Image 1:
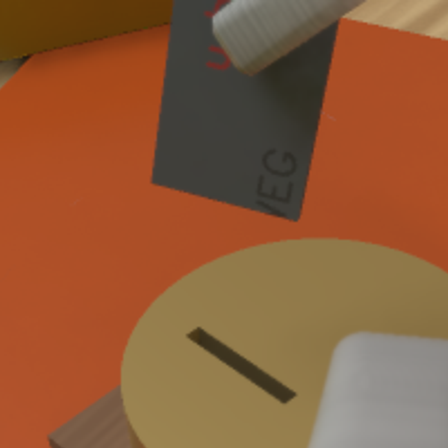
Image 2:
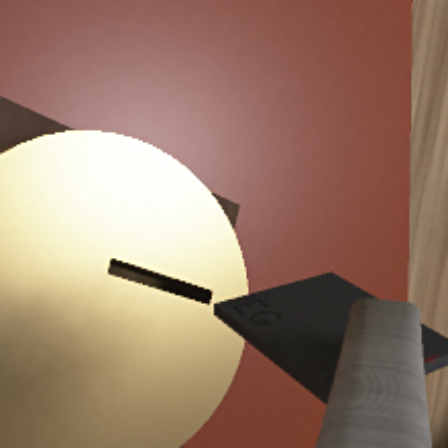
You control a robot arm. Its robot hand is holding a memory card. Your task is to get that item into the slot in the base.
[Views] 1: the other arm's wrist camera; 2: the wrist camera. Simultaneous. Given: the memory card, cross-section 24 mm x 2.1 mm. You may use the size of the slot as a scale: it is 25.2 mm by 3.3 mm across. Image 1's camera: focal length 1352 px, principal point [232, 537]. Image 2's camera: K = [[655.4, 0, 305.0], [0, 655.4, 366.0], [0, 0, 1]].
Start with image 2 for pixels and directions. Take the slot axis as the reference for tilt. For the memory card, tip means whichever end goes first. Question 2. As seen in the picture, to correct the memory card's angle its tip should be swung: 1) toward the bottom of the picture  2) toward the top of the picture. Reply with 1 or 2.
1
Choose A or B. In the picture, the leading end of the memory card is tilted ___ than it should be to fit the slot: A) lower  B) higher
B
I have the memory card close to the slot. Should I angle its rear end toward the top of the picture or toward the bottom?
Top
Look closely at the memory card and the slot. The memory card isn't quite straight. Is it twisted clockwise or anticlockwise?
anticlockwise
